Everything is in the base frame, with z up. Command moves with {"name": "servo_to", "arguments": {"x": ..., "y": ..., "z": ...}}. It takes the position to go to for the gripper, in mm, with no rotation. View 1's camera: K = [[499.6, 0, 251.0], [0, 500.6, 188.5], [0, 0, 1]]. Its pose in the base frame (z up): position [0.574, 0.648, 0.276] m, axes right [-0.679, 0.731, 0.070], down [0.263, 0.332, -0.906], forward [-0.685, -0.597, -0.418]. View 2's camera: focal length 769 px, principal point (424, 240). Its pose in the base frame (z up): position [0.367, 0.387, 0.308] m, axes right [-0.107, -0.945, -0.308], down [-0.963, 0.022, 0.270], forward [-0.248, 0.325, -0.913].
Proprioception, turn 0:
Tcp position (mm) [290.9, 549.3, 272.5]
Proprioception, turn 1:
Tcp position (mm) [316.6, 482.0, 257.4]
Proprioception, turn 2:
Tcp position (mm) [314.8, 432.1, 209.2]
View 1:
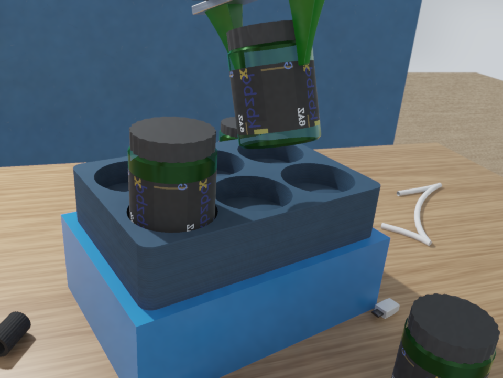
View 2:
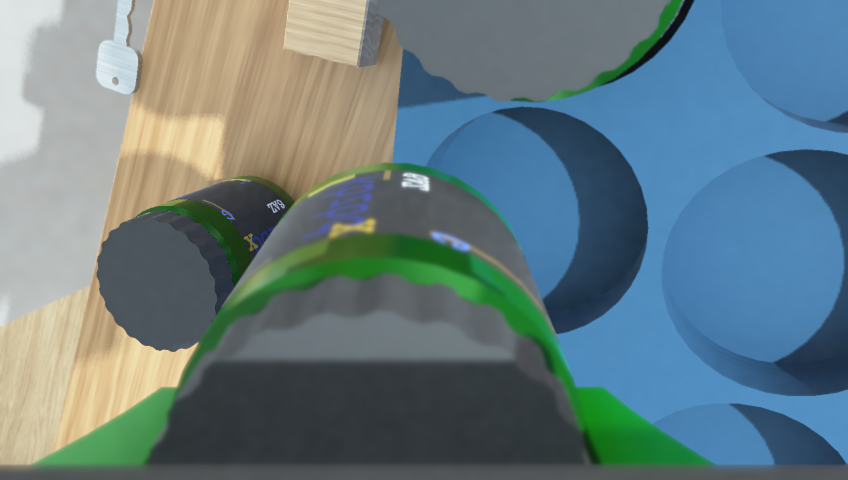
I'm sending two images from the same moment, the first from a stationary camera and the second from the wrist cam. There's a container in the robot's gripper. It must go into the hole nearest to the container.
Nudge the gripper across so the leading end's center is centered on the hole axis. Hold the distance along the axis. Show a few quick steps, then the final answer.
Now at [314.8, 432.1, 209.2]
Move by [2.3, -20.0, 0.0]
x: 314.8 + 2.3 = 317.1
y: 432.1 - 20.0 = 412.1
z: 209.2 + 0.0 = 209.2
Answer: {"name": "servo_to", "arguments": {"x": 317.1, "y": 412.1, "z": 209.2}}

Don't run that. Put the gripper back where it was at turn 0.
{"name": "servo_to", "arguments": {"x": 290.9, "y": 549.3, "z": 272.5}}

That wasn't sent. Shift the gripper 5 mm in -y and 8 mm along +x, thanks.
{"name": "servo_to", "arguments": {"x": 322.8, "y": 427.1, "z": 209.2}}
